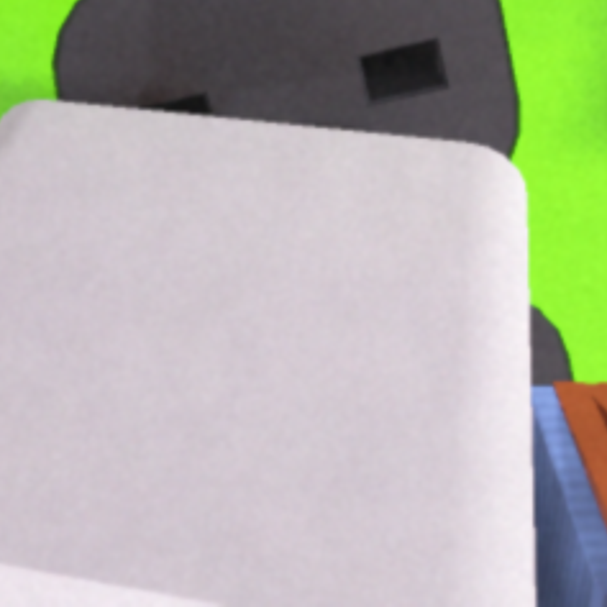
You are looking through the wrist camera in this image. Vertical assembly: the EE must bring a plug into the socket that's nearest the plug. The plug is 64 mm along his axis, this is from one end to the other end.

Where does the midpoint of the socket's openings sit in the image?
(287, 99)
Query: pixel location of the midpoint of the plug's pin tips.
(281, 140)
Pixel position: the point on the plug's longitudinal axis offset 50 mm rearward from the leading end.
(158, 570)
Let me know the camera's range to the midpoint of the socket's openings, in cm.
12.8 cm
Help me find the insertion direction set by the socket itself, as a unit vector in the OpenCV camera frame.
[0.03, -0.37, 0.93]
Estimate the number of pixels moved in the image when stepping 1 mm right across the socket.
10.7
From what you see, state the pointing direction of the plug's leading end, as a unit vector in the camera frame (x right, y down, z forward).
[0.24, -0.42, 0.87]
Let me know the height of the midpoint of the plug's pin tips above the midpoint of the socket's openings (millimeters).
3.2 mm
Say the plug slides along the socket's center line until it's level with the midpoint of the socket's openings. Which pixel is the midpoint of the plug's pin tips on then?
(278, 124)
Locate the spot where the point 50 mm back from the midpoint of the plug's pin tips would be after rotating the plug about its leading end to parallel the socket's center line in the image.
(341, 547)
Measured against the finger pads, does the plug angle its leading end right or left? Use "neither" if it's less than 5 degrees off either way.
right
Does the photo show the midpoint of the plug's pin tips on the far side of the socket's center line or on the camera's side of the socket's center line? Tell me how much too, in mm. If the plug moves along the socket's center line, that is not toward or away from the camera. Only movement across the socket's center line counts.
far side, 2.5 mm
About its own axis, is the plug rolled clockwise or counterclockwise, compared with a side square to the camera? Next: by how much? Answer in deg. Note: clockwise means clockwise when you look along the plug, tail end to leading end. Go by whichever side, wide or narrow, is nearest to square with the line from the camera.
counterclockwise, 13 degrees
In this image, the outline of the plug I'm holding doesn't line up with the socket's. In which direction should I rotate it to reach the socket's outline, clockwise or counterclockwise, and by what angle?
Counterclockwise, 14°.
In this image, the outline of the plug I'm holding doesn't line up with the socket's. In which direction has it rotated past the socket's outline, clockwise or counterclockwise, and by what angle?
Clockwise, 14°.
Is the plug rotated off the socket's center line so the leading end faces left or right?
right
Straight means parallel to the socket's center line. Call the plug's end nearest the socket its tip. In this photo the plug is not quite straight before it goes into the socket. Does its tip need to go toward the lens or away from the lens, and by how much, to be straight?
Away from the lens, 2°
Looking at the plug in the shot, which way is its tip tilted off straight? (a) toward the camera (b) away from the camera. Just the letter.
a
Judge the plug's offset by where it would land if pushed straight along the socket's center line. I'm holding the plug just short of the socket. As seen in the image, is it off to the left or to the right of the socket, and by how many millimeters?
To the left, 1.1 mm
